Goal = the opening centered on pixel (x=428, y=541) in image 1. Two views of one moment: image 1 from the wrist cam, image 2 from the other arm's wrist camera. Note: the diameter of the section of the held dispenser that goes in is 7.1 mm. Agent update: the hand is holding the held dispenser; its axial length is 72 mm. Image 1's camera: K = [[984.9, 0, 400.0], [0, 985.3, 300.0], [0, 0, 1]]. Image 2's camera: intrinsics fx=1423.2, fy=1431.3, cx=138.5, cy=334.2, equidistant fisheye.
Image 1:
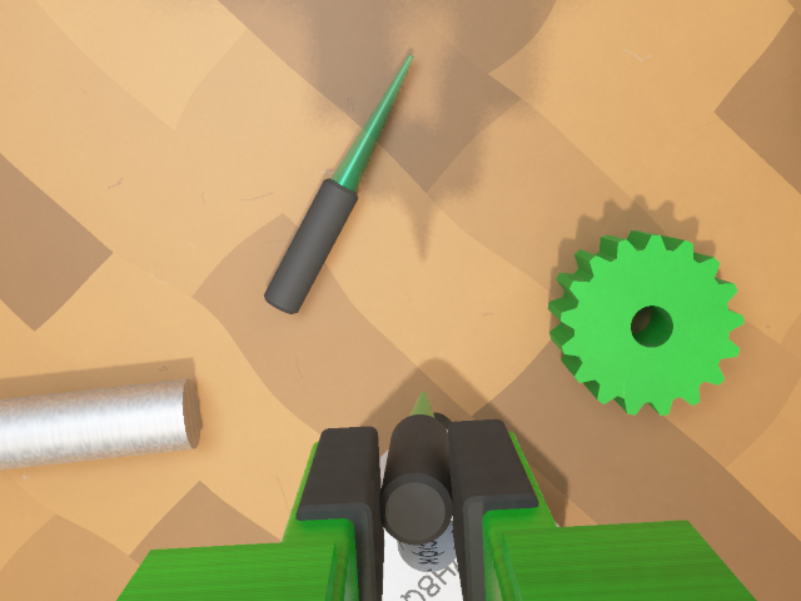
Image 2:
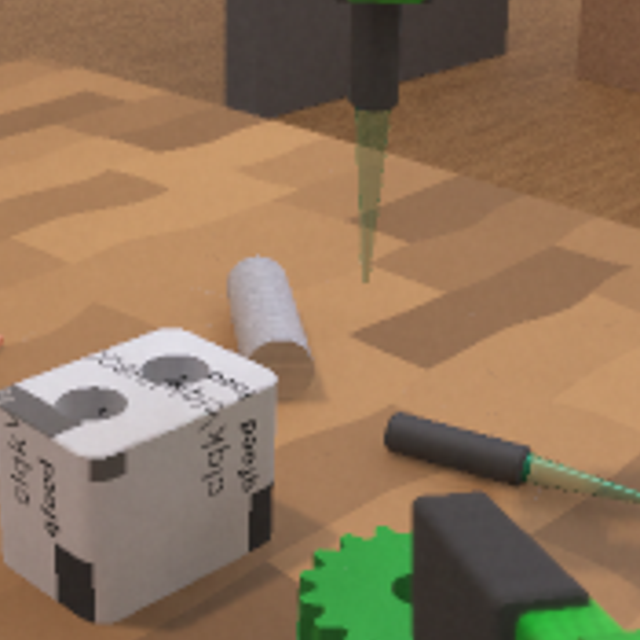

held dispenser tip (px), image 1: (423, 395)
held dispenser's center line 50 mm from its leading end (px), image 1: (418, 464)
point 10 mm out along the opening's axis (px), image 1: (429, 558)
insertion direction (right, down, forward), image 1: [0.01, -0.12, 0.99]
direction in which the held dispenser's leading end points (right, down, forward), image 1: [0.04, -0.12, 0.99]
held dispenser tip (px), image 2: (365, 282)
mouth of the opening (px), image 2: (175, 369)
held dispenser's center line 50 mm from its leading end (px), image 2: (375, 38)
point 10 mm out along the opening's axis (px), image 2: (175, 325)
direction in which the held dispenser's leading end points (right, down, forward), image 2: [0.01, 0.92, 0.39]
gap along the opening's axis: 19.9 mm
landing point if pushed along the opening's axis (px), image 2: (360, 371)
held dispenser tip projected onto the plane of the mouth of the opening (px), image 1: (422, 376)
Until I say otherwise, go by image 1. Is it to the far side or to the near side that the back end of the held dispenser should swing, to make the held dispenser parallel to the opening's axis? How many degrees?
0°
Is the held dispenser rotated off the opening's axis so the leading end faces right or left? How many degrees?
right, 2°
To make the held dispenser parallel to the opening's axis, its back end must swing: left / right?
right
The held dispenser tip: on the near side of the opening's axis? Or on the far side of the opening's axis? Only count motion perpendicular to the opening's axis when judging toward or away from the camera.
near side
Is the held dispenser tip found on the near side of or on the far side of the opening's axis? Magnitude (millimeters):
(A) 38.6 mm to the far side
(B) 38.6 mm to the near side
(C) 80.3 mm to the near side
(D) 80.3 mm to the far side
B
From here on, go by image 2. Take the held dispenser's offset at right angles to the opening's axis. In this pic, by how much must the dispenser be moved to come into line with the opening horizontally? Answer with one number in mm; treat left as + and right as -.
+38.5 mm
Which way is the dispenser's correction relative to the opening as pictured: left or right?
Left
